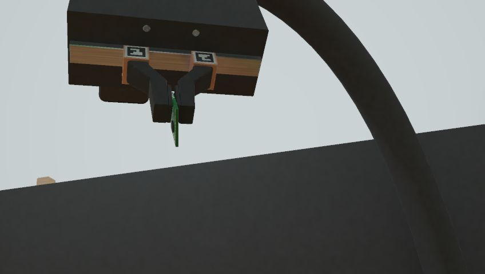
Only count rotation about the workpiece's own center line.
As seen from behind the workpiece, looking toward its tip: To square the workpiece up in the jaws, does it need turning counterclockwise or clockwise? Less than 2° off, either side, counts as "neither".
counterclockwise
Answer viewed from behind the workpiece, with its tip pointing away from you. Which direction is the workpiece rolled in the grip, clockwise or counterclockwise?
clockwise
